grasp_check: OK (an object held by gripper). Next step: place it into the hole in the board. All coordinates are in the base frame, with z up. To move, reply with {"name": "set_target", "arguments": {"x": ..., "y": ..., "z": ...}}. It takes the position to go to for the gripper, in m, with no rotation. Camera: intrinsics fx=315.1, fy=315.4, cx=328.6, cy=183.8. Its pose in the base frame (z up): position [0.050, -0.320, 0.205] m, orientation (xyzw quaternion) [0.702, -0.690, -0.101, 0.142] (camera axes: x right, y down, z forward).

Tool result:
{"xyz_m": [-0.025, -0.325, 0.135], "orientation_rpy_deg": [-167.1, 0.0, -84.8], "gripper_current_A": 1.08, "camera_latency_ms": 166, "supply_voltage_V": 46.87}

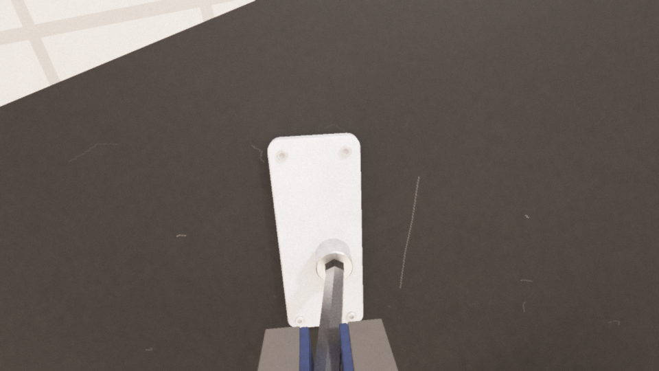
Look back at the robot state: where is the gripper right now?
[-0.025, -0.325, 0.135]
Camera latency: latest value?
166 ms
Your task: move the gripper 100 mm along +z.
{"name": "set_target", "arguments": {"x": -0.025, "y": -0.325, "z": 0.235}}
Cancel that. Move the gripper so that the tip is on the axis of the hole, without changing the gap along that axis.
{"name": "set_target", "arguments": {"x": -0.025, "y": -0.325, "z": 0.135}}
